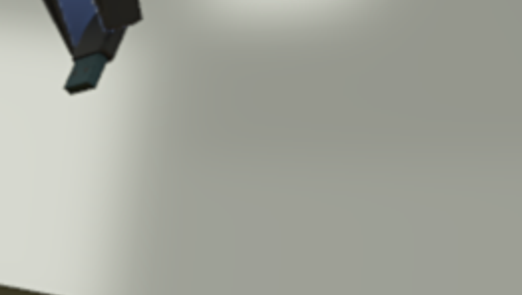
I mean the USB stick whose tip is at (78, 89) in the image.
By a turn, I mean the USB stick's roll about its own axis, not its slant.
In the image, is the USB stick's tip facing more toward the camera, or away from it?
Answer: toward
